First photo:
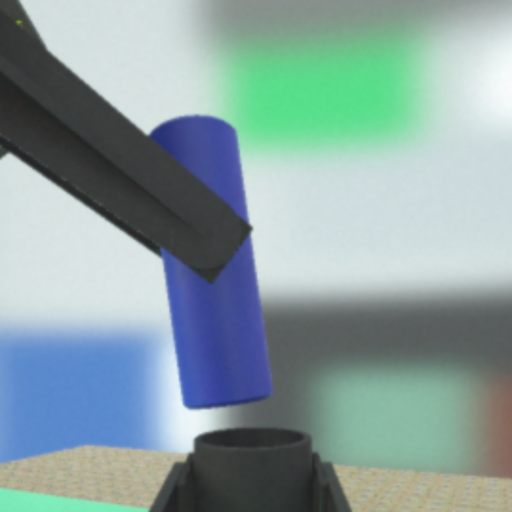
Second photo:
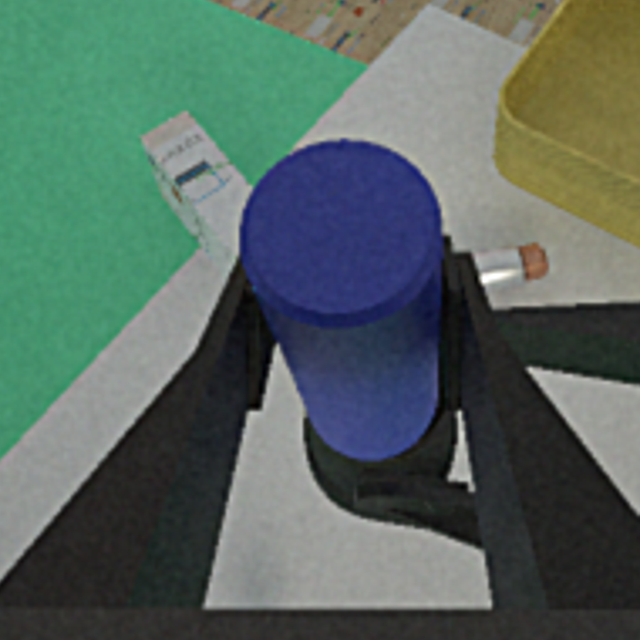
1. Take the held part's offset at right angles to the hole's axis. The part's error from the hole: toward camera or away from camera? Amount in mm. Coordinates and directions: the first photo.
Away from camera, 2.2 mm.
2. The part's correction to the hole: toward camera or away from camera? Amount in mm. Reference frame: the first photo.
Toward camera, 2.2 mm.
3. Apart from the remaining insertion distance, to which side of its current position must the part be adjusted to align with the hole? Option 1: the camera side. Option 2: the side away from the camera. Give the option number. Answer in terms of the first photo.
1
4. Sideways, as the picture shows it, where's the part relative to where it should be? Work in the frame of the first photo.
Too far left
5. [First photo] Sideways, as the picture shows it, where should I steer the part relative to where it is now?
Further right
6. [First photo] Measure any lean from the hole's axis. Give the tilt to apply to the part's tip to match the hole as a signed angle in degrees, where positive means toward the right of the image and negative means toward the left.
-7°
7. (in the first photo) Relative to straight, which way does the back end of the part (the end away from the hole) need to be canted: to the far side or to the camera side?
Camera side
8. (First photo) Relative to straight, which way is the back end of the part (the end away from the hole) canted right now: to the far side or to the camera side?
Far side
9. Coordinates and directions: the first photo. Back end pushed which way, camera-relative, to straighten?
Toward the camera.
